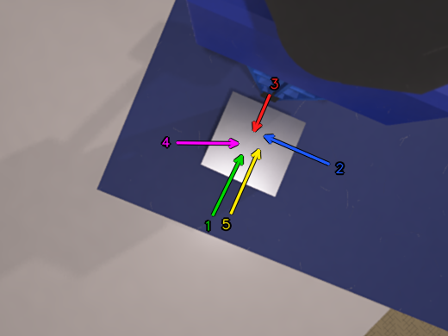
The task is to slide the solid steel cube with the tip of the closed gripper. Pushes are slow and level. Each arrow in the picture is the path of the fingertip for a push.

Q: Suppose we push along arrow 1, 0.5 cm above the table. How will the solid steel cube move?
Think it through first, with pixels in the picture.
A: The push goes from (213, 214) to (241, 156).
In the picture, it goes mostly up.
The center of mass is at (250, 144).
The push's line passes through the center of mass.
Pushing up, through the center of mass, slides it with almost no turn.
Answer: It slides along with almost no turn.
